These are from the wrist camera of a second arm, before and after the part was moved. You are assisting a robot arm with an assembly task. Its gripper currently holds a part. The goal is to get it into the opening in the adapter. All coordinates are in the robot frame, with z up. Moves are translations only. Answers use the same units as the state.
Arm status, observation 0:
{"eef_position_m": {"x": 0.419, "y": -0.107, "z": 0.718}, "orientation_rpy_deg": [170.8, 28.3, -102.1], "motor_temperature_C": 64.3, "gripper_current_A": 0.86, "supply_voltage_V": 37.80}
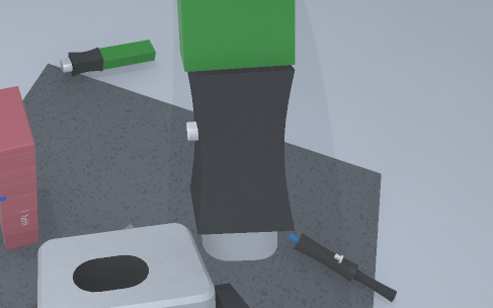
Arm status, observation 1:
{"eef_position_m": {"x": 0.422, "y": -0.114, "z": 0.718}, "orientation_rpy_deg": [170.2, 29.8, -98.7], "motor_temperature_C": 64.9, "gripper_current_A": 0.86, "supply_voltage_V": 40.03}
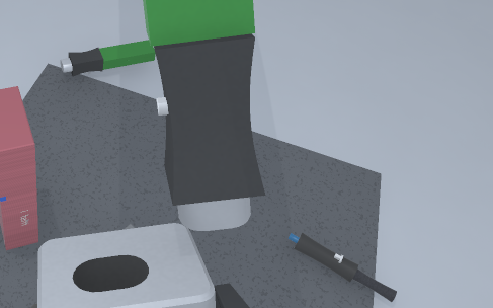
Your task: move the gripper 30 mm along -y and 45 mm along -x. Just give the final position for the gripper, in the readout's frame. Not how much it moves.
{"x": 0.377, "y": -0.144, "z": 0.718}
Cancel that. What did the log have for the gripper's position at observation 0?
{"x": 0.419, "y": -0.107, "z": 0.718}
